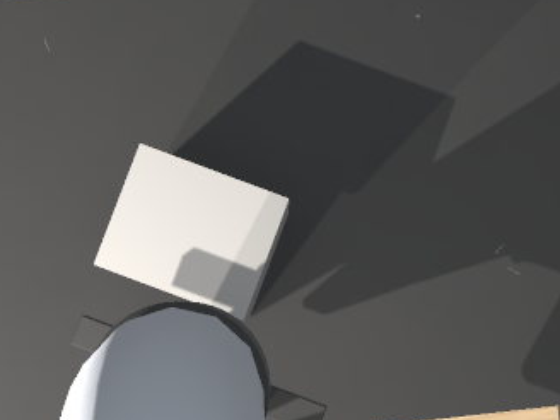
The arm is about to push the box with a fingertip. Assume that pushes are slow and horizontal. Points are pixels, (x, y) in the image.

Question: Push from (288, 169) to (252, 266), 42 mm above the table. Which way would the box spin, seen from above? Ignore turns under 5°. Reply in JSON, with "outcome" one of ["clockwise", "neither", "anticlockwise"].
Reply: {"outcome": "clockwise"}
